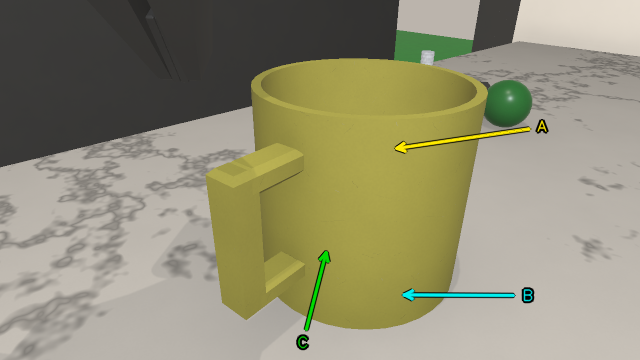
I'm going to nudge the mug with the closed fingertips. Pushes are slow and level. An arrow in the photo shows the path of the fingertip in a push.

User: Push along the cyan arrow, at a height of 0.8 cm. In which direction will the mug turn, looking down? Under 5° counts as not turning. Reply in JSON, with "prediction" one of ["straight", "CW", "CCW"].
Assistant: {"prediction": "CW"}
